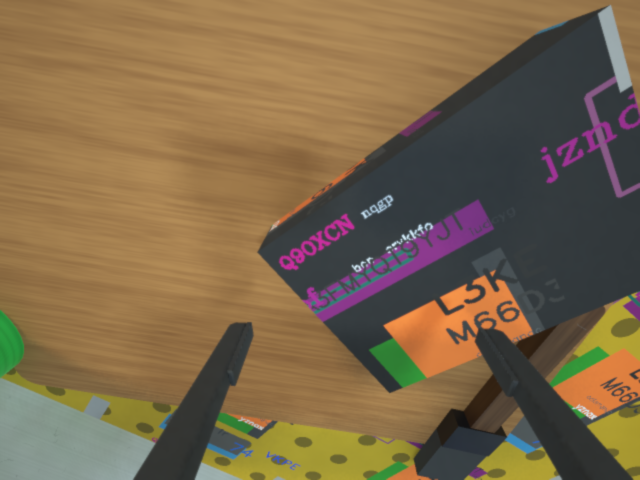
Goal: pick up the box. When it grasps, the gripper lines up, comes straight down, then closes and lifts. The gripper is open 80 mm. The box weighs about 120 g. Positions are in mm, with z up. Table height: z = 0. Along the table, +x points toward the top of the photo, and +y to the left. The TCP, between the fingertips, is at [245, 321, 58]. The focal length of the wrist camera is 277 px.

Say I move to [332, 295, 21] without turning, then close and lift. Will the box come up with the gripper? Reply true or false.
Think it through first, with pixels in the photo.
Open fingertips: [327, 63] and [566, 57]
Their height above the table: 21 mm
Way in: a finger hits the box at [599, 40].
Answer: false
